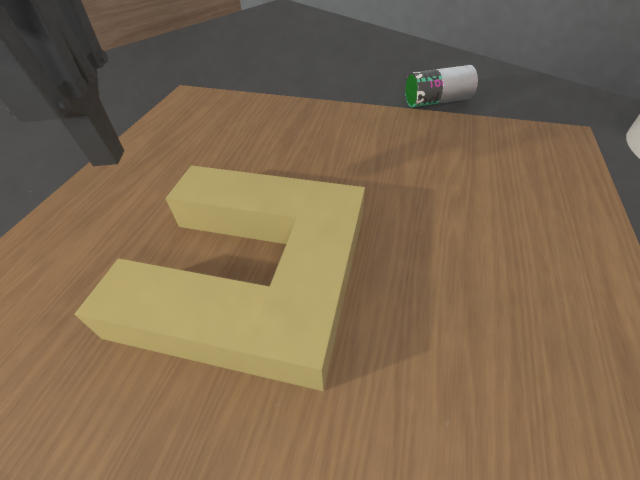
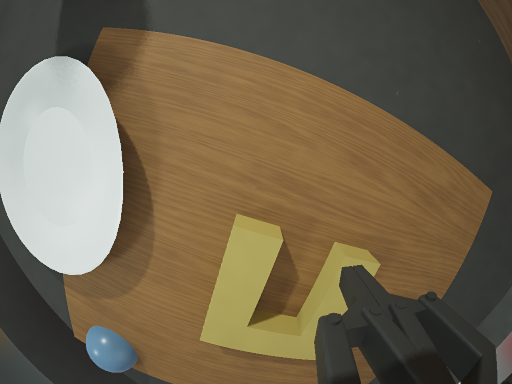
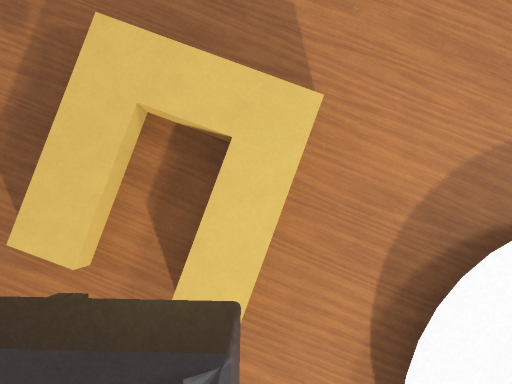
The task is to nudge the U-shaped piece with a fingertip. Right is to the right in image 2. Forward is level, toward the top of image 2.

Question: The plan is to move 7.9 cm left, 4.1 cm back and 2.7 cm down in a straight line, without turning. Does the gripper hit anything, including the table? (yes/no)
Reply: no
